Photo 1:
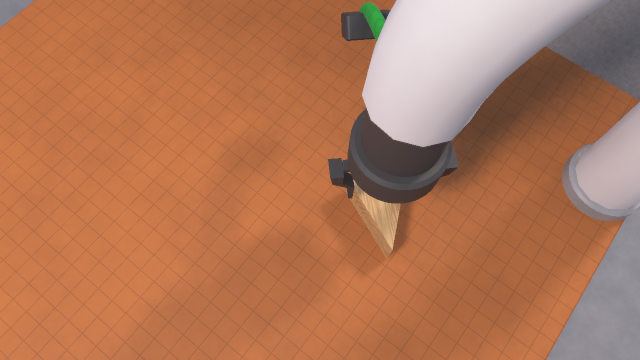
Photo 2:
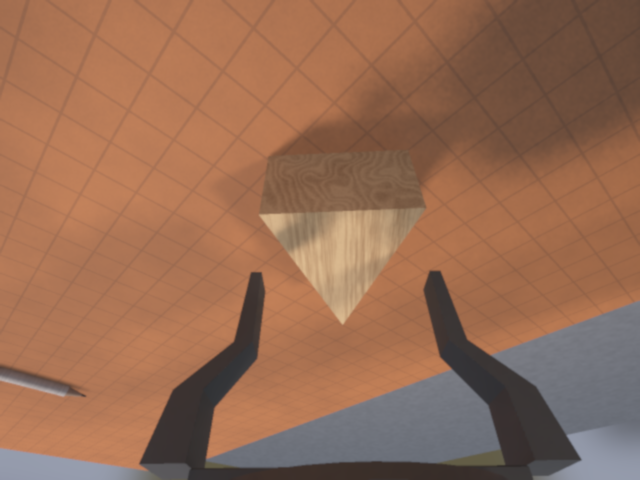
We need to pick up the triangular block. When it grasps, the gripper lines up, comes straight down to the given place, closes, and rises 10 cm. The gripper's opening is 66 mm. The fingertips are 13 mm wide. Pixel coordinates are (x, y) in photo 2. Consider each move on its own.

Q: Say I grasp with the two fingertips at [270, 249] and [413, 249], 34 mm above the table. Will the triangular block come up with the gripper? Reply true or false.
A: true

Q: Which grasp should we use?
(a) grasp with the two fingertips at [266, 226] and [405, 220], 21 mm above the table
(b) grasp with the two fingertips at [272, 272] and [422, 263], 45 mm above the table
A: (a)

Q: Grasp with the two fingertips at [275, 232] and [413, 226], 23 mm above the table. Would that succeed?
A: Yes

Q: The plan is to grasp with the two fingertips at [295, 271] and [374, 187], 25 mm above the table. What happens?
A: A finger hits the triangular block on the way in.

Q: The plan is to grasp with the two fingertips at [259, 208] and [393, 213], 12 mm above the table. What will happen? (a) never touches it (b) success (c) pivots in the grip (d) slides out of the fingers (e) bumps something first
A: b

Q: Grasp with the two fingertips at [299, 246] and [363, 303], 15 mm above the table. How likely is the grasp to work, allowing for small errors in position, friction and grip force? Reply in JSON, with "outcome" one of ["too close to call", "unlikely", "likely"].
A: {"outcome": "unlikely"}

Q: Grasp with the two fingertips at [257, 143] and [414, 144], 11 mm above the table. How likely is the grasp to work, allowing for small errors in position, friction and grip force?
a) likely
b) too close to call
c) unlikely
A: c

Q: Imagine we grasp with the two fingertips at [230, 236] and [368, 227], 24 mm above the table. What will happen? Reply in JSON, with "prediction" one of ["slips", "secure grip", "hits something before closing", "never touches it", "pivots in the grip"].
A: {"prediction": "hits something before closing"}

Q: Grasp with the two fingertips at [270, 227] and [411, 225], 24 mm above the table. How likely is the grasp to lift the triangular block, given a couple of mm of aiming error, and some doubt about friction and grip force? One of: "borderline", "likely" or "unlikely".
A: likely

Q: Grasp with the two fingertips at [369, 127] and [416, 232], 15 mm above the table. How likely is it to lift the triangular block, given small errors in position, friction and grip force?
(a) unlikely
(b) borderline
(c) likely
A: b
